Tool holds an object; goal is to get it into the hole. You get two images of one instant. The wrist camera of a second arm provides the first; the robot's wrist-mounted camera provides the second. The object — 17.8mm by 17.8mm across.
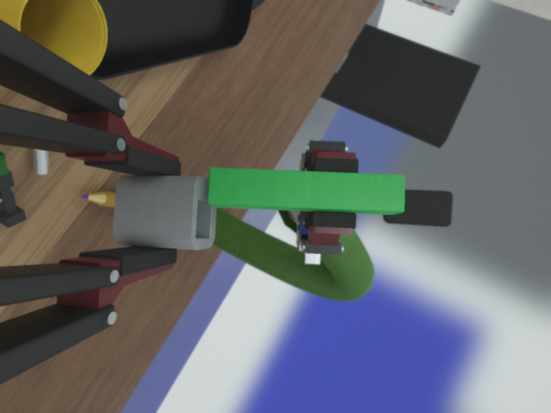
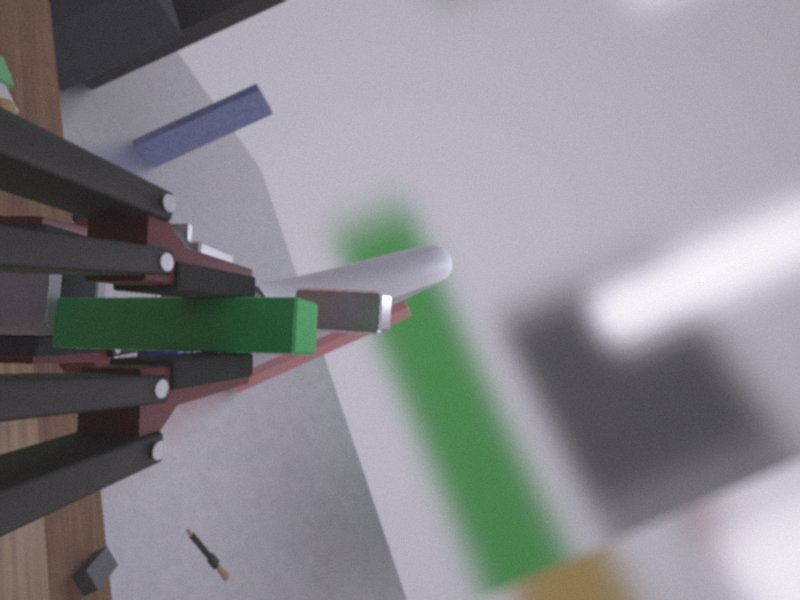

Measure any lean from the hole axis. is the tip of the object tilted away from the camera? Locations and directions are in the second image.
yes

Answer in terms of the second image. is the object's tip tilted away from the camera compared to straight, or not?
yes

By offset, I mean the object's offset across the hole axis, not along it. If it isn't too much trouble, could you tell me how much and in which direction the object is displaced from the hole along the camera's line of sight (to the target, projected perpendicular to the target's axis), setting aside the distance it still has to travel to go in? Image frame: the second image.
4 mm toward the camera

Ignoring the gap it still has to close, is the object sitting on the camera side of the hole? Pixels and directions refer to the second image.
Yes

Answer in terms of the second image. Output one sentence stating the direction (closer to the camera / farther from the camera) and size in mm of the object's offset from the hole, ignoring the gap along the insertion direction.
The object is 4 mm closer to the camera.

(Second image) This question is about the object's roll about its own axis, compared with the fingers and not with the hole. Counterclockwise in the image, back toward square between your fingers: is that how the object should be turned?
Yes

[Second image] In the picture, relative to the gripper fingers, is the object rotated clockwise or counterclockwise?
It's rotated clockwise.

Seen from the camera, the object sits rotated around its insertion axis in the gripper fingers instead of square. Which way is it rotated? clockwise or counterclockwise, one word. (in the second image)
clockwise

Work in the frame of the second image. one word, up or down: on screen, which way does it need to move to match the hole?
up
